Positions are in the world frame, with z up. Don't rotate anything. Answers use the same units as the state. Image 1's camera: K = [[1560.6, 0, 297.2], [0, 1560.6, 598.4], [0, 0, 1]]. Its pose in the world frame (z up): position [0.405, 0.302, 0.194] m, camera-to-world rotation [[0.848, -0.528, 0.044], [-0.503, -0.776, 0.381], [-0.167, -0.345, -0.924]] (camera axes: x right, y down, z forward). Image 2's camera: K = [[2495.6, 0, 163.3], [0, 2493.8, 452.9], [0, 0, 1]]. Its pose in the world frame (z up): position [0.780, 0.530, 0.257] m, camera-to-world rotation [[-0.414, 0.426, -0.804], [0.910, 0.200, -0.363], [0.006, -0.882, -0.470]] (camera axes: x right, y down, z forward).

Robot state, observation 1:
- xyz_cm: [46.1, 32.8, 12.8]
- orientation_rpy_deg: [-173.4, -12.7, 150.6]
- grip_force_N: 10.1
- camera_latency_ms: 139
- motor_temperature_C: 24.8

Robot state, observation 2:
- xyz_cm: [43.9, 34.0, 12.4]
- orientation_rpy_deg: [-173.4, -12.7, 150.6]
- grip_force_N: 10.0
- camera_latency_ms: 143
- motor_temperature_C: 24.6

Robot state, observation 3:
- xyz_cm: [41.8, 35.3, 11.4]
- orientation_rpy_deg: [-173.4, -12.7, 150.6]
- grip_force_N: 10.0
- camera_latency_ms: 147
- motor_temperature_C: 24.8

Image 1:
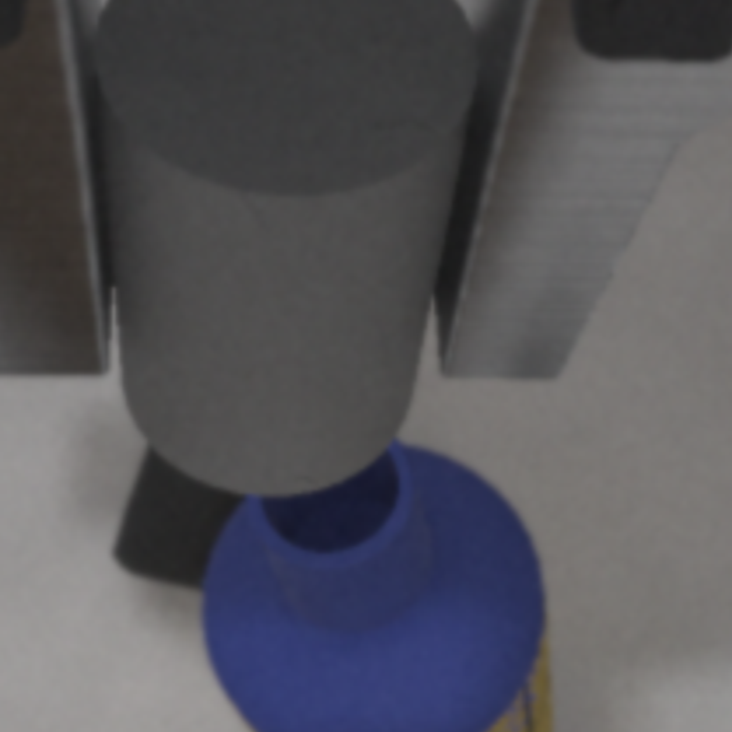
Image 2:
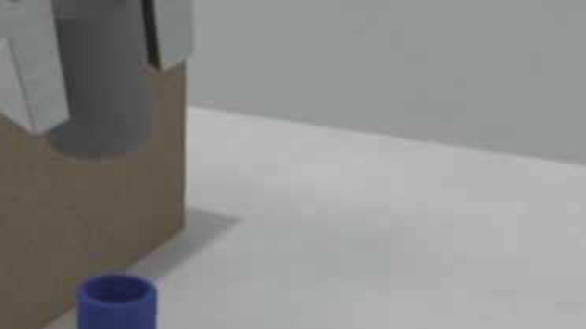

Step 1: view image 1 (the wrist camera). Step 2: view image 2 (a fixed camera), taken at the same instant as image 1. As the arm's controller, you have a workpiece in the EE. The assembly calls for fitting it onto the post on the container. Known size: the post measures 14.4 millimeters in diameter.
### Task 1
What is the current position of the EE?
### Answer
[41.8, 35.3, 11.4]
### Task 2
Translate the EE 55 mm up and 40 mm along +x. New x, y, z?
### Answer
[45.8, 35.3, 16.9]
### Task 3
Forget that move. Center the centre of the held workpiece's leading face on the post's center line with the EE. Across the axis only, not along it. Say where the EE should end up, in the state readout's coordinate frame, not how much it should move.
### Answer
[42.0, 35.7, 11.4]
